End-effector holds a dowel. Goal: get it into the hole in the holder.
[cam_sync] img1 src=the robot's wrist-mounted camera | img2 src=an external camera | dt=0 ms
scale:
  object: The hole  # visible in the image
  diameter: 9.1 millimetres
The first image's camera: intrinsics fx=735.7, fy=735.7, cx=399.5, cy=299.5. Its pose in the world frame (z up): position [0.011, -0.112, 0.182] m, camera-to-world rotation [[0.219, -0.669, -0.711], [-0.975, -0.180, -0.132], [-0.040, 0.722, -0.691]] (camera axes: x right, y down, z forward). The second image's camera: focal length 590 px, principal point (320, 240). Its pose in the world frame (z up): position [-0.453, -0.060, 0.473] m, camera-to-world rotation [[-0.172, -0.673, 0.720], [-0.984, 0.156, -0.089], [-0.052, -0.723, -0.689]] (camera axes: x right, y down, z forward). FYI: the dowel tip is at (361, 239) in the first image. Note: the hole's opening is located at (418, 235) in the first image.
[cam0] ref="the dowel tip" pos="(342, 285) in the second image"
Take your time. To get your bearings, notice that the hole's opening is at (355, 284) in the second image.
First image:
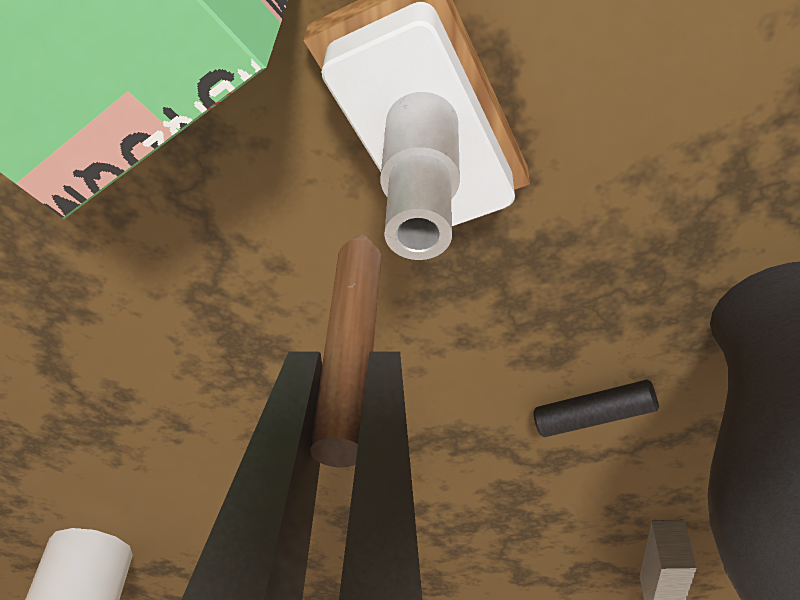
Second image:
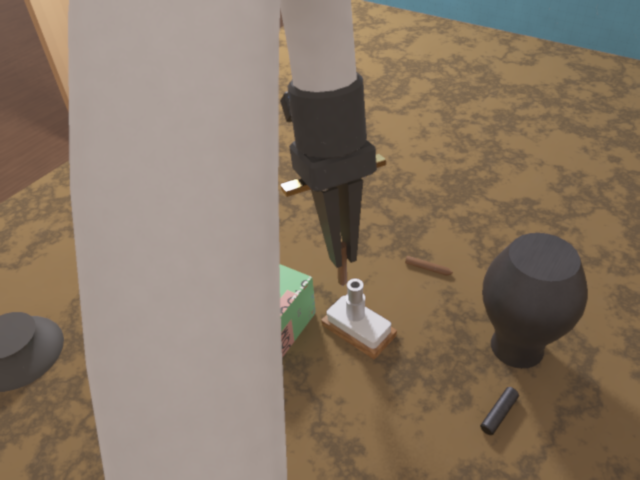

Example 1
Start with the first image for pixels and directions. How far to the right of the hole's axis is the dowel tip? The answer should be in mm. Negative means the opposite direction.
-11.9
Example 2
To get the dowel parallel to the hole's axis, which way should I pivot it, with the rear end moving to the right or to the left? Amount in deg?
0°
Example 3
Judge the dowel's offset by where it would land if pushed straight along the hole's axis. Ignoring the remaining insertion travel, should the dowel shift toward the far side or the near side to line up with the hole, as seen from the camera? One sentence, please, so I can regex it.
It should shift toward the far side.
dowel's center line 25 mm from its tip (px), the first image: (351, 328)
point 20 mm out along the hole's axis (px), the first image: (415, 302)
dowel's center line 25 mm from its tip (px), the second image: (342, 266)
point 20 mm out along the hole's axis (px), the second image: (354, 270)
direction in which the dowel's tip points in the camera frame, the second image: [0.05, 0.72, 0.69]
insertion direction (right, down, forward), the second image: [0.05, 0.72, 0.69]
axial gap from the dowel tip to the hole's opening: 3.5 mm
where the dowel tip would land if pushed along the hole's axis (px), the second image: (342, 287)
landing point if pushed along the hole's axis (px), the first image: (362, 228)
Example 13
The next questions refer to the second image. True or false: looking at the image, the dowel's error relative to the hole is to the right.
False
